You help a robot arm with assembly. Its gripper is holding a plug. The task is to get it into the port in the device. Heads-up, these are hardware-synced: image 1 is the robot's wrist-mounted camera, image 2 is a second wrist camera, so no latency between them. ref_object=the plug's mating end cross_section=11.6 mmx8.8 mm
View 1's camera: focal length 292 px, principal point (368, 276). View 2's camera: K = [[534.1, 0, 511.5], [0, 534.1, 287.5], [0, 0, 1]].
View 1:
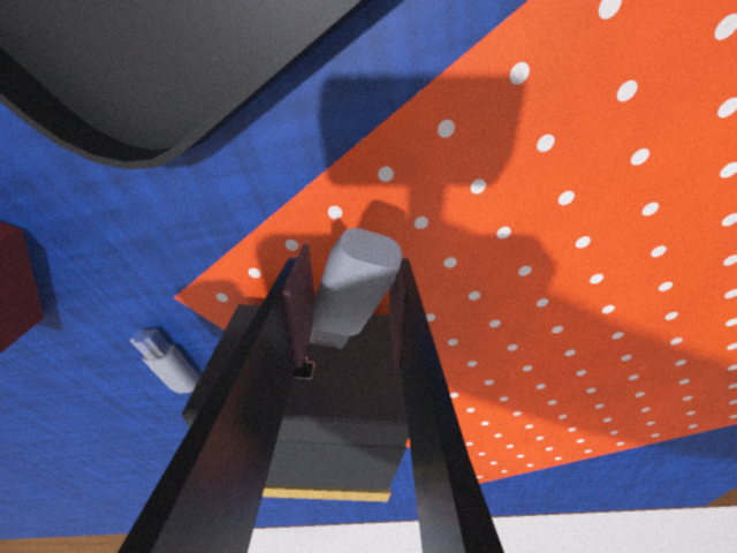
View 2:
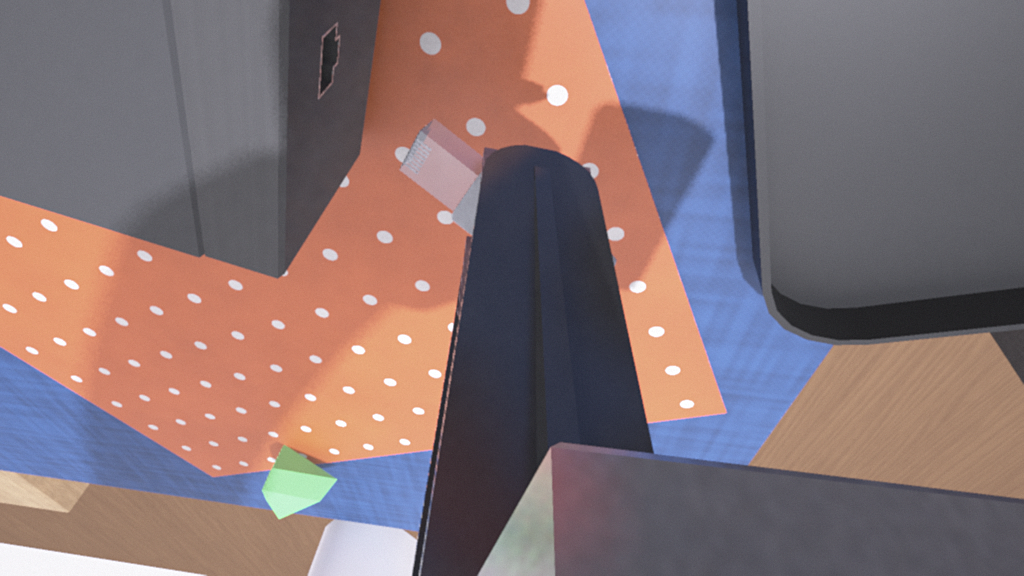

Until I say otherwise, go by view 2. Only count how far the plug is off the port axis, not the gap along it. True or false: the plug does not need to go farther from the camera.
True

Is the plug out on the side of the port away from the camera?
Yes

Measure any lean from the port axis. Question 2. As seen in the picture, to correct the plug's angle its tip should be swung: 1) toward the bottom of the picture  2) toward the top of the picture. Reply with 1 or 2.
1

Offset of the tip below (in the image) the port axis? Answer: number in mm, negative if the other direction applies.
9

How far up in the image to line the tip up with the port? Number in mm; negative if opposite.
9

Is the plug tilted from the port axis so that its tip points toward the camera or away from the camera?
Away

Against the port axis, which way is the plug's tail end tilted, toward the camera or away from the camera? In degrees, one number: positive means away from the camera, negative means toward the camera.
-5
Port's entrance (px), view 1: (297, 369)
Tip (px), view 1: (327, 337)
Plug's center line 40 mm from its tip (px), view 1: (360, 271)
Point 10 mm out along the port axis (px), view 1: (296, 353)
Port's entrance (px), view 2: (327, 61)
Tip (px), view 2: (416, 144)
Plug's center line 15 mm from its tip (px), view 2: (472, 187)
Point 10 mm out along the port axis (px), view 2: (377, 79)
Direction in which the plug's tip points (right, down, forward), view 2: [-0.79, -0.60, -0.11]
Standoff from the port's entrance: 20 mm
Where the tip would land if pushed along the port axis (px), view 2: (324, 111)
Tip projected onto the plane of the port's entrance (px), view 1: (326, 370)

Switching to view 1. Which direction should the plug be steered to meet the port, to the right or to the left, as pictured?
It should be steered to the left.
